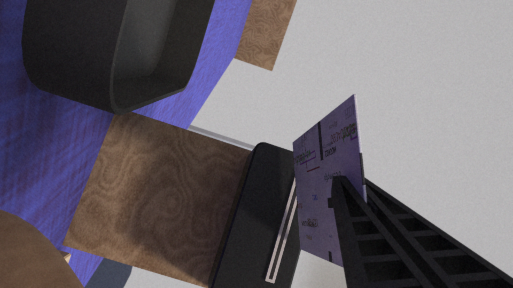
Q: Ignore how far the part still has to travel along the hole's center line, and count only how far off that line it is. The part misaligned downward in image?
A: No
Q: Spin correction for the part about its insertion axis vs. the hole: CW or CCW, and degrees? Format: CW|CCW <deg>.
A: CW 20
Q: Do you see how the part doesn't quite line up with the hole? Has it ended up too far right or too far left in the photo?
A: It's ended up too far right.
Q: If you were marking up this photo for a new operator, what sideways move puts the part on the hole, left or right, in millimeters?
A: Left, 5 mm
